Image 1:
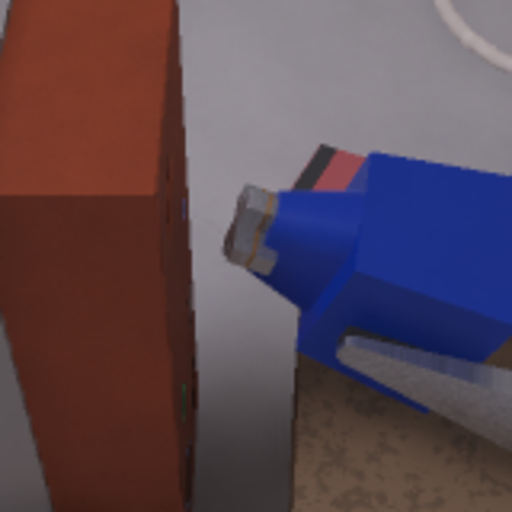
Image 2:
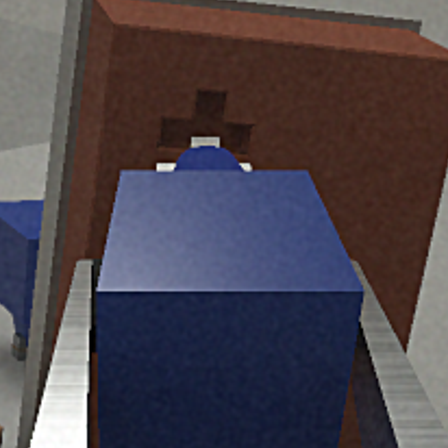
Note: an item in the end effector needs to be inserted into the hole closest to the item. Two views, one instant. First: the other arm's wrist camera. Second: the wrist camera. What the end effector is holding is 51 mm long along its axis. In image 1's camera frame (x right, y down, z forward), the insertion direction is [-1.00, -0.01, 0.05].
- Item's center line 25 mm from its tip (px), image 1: (355, 261)
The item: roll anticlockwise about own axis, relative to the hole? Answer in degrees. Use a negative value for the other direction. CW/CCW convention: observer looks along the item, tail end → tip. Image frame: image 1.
9
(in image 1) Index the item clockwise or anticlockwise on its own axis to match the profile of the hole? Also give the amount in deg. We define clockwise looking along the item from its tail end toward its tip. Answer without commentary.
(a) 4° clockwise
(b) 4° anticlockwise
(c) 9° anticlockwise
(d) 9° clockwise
d
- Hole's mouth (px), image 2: (206, 137)
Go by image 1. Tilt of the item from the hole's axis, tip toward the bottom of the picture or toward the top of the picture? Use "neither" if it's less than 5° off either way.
Up
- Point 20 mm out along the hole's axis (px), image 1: (273, 199)
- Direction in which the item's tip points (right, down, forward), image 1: [-0.95, -0.27, -0.19]
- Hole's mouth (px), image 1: (169, 199)
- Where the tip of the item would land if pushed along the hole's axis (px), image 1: (169, 221)
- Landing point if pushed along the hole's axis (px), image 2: (188, 152)
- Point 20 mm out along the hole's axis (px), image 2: (230, 169)
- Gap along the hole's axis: 12.8 mm
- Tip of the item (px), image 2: (202, 173)
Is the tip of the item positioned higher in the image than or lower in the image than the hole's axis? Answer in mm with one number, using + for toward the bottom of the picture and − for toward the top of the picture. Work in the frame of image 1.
4.2
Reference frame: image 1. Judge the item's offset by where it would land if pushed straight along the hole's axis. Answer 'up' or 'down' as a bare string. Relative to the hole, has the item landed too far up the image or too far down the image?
down
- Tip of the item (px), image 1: (235, 222)
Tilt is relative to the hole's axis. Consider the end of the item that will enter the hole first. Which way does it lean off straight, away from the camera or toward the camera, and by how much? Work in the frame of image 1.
Toward the camera, 10°
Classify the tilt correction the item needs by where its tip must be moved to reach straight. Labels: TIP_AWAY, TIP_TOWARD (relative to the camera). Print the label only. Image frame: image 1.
TIP_AWAY
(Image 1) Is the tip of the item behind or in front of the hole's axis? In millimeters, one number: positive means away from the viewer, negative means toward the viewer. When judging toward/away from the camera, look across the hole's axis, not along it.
0.1
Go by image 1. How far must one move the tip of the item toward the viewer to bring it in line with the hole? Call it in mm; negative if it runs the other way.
0.1
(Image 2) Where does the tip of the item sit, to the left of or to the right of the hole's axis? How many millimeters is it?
3.1 mm left
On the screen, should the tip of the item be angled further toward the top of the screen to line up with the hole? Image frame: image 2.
No
